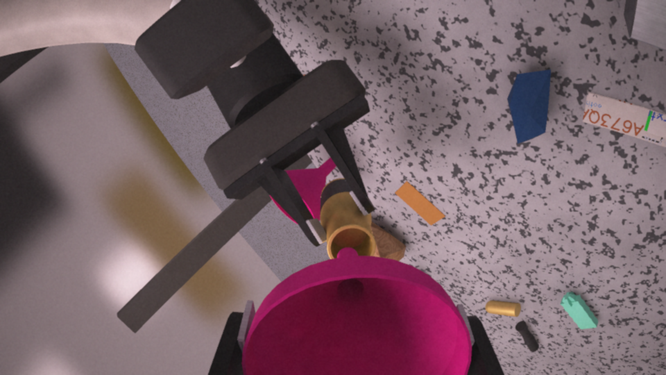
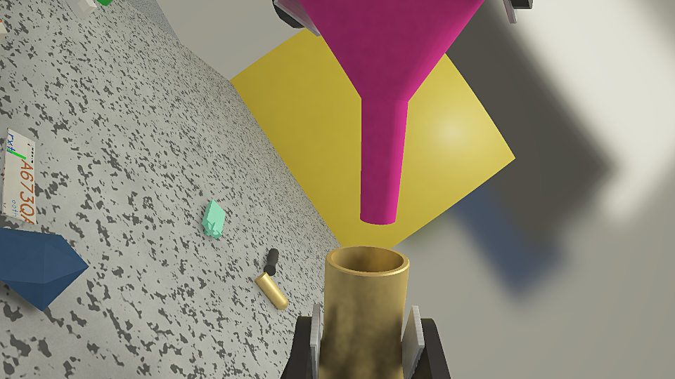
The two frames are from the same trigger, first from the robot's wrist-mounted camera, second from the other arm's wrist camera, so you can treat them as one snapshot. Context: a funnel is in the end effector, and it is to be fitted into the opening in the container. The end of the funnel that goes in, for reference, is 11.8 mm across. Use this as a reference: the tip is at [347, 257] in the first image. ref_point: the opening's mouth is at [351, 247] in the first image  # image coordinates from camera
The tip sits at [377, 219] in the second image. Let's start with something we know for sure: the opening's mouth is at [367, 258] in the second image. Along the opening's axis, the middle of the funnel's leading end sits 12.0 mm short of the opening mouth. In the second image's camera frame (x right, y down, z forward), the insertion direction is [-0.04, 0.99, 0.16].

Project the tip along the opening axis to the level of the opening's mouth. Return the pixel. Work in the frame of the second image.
[374, 261]

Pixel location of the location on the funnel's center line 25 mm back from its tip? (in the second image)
[383, 124]

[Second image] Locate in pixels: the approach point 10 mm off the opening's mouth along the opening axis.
[369, 224]

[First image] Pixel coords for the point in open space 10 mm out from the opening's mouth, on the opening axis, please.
[353, 256]

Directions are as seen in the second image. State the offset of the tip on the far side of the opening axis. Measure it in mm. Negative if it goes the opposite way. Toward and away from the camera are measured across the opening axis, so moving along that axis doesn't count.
-2.1

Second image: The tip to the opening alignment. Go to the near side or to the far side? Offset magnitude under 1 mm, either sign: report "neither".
Far side

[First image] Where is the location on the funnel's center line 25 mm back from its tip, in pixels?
[350, 282]

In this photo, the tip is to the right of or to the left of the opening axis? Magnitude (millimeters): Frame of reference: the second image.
2.1 mm right

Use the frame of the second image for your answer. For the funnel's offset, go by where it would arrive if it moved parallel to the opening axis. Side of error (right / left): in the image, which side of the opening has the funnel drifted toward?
Right

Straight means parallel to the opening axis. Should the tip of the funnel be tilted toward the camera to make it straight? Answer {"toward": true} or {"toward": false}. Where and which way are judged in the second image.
{"toward": true}

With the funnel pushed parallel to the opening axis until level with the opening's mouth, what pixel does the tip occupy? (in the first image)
[345, 246]
